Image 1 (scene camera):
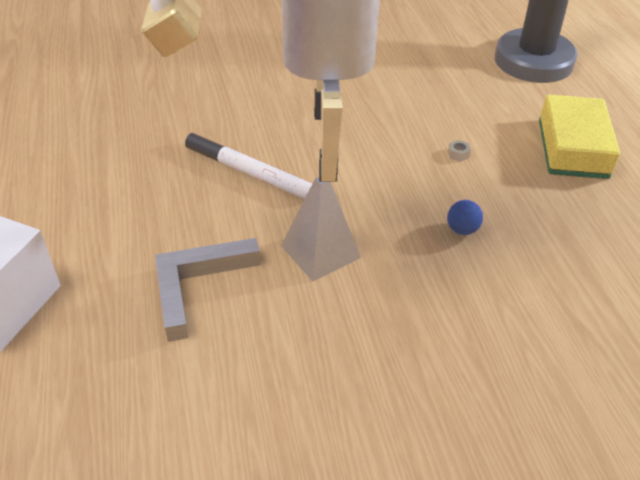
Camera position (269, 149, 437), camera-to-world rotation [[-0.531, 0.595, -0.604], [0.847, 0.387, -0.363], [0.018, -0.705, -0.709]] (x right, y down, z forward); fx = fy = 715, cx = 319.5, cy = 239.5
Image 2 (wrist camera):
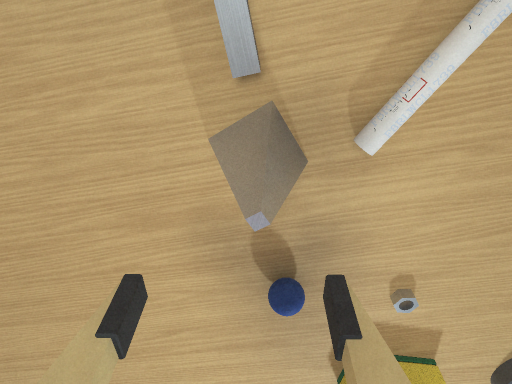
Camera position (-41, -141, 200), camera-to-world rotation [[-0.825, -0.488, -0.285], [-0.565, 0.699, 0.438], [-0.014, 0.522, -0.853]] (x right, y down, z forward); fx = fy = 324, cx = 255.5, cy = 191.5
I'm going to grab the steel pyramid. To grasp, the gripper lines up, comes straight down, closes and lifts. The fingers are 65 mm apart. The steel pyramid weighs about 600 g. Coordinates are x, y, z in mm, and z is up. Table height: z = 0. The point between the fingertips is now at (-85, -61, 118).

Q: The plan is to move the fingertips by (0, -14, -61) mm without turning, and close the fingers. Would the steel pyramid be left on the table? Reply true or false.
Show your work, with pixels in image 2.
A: Open fingertips: (193, 178) and (321, 177)
Their height above the table: 57 mm
Way in: clear.
The fingers overlap it by 22 mm from their tips.
They meet a corner or a slope.
That's too steep for friction to hold.
Answer: true

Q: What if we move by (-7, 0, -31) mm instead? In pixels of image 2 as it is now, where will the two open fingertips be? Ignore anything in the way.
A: (180, 238) and (324, 239)
